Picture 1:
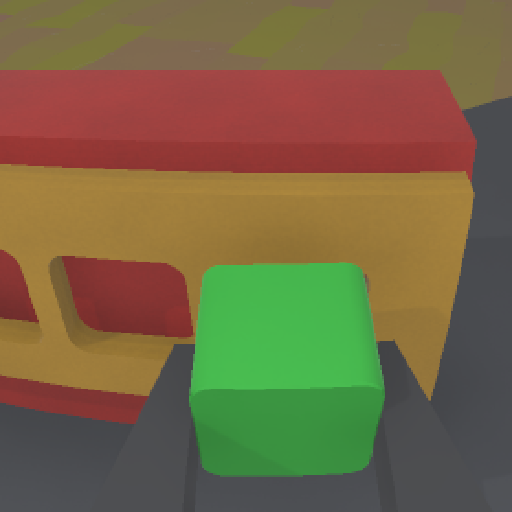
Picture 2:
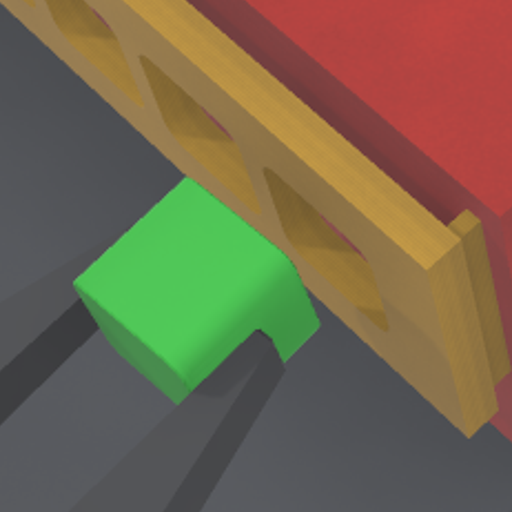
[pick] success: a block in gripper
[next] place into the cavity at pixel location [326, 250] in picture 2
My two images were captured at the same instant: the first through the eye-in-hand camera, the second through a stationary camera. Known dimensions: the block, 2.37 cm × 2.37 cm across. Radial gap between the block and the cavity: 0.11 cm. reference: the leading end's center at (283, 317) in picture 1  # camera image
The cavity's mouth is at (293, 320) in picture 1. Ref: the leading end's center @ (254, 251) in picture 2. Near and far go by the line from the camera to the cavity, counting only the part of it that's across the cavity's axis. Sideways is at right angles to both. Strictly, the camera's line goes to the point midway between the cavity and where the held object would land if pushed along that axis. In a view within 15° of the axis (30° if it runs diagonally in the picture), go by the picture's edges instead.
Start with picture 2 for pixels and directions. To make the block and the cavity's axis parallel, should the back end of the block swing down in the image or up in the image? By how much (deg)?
5° up

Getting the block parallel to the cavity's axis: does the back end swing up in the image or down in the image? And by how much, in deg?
5° up

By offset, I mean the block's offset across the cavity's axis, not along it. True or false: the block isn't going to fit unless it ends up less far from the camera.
False

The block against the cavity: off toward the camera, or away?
toward the camera

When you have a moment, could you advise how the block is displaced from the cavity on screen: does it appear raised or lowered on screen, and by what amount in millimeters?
Raised, 6.9 mm

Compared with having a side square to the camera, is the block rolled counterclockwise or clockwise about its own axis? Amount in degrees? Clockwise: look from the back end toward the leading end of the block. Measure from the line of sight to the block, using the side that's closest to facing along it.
29° counterclockwise

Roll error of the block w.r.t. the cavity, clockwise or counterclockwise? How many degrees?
1° clockwise

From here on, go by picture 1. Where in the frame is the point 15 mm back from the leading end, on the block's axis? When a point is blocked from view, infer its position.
(285, 396)

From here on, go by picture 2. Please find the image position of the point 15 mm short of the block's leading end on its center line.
(179, 325)

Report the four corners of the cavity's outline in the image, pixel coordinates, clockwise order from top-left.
(258, 157), (368, 257), (393, 341), (288, 244)

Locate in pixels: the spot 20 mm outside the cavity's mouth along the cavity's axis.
(224, 337)

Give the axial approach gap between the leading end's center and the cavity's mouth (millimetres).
10.3

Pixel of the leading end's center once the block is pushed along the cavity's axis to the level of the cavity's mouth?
(308, 207)

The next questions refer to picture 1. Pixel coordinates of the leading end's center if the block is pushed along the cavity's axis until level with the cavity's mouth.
(285, 274)
